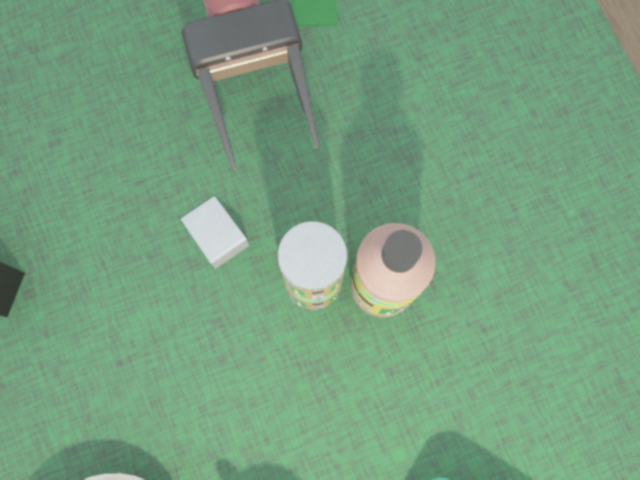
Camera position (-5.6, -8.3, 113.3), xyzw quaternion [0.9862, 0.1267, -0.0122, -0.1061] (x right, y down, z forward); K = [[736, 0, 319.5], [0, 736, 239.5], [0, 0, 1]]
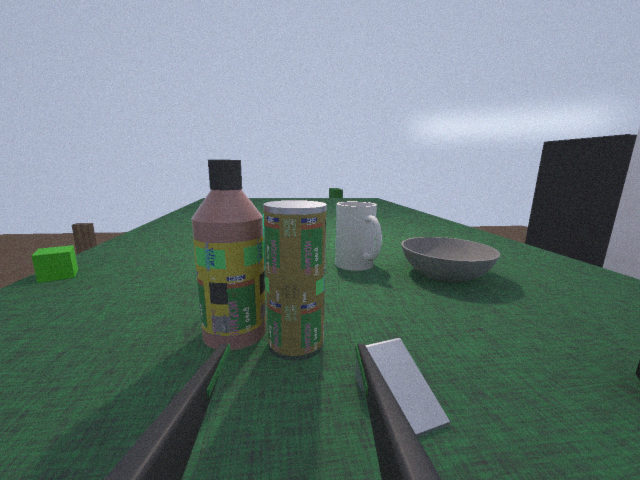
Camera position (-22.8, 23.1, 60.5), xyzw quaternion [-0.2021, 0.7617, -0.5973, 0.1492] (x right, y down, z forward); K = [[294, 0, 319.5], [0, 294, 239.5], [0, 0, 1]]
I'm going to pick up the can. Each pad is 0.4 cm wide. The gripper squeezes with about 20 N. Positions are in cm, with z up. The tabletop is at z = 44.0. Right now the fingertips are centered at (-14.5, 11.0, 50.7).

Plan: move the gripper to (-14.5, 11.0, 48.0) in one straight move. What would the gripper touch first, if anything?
Nothing
